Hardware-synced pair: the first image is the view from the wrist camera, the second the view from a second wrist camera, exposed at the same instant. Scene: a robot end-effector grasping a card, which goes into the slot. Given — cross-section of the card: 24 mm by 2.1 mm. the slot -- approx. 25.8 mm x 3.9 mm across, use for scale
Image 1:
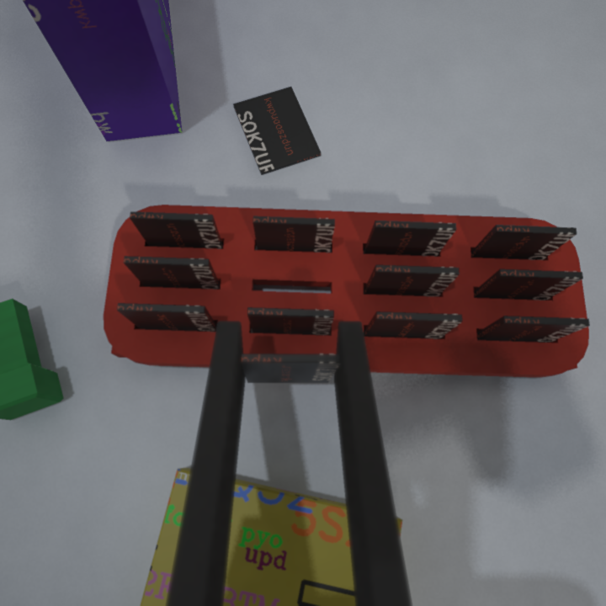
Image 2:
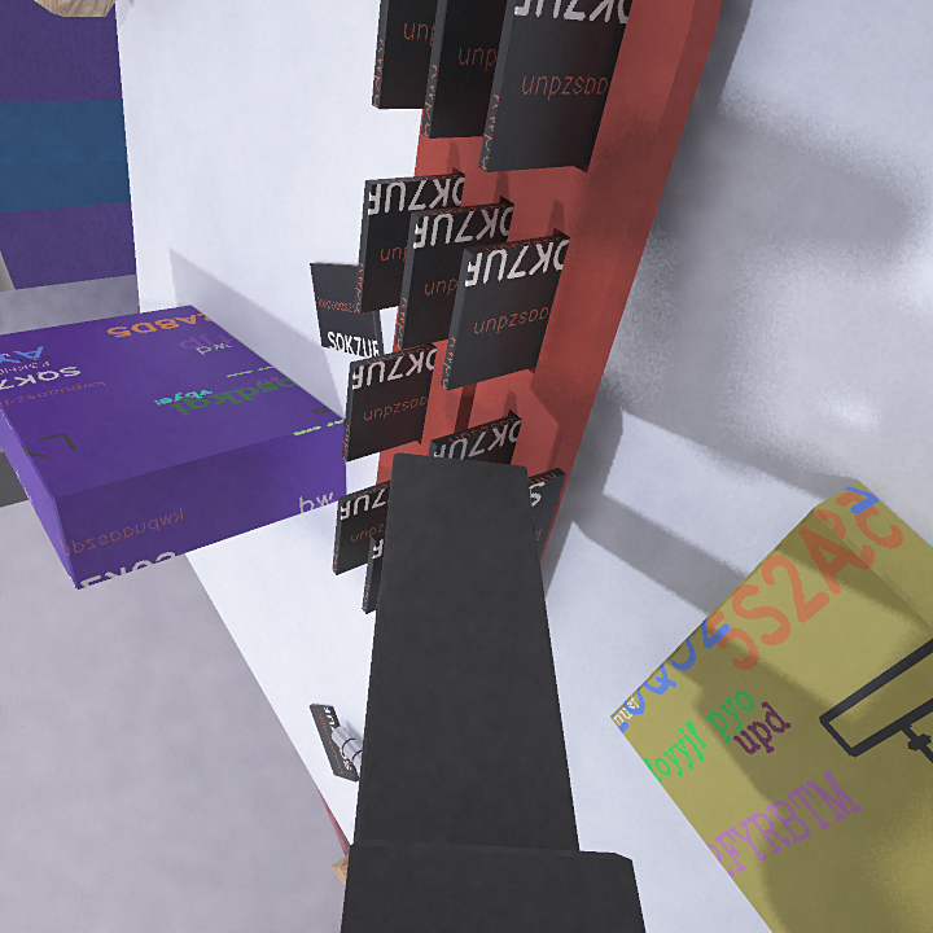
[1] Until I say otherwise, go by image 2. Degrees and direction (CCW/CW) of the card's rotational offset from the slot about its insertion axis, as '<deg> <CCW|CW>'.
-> 2 CCW
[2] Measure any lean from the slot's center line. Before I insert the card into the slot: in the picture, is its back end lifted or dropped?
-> Lifted
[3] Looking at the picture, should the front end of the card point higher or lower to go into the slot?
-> higher
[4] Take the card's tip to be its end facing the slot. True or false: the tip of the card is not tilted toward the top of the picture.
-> True
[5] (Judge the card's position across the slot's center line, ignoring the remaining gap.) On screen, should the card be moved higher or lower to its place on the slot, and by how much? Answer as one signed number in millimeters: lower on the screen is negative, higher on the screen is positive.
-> +23 mm
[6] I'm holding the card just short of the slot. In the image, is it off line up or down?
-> down
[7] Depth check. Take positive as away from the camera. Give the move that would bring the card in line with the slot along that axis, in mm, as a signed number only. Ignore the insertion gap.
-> +20
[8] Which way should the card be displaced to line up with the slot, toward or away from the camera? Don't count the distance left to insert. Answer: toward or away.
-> away
